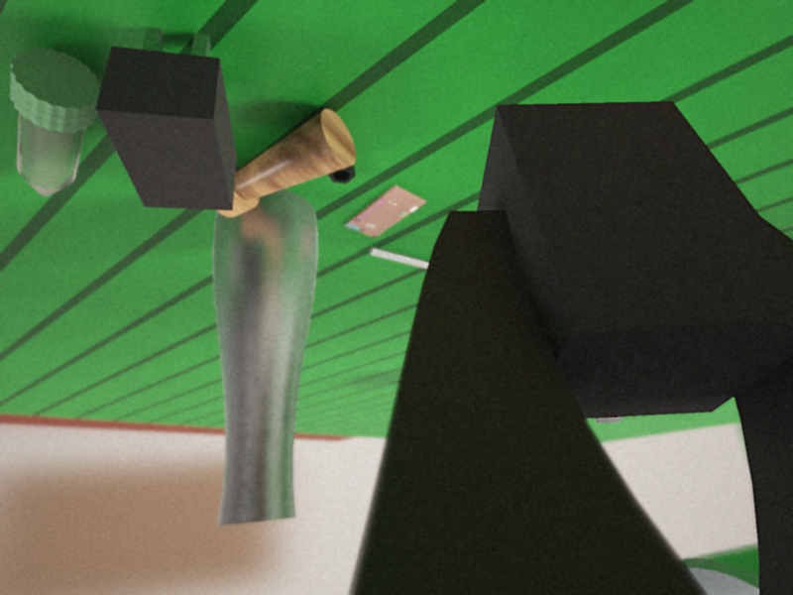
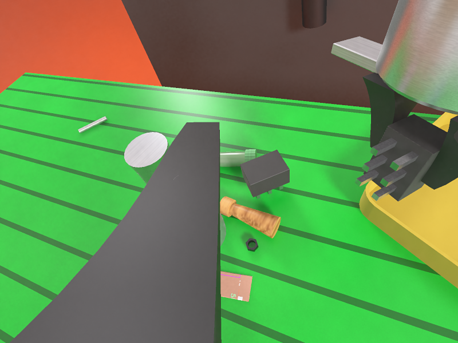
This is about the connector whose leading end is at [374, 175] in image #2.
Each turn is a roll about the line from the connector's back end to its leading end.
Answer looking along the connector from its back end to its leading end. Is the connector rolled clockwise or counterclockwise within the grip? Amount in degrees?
counterclockwise, 2°
